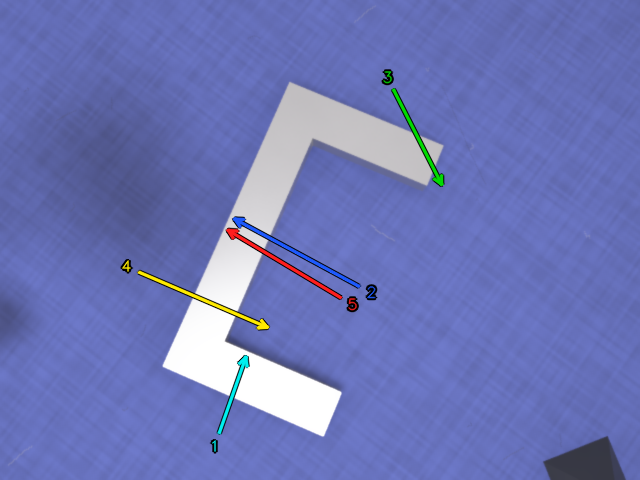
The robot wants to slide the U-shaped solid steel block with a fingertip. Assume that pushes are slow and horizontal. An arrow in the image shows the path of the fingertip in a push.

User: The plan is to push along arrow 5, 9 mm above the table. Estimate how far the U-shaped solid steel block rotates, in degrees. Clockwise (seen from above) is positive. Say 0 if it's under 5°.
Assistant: 18
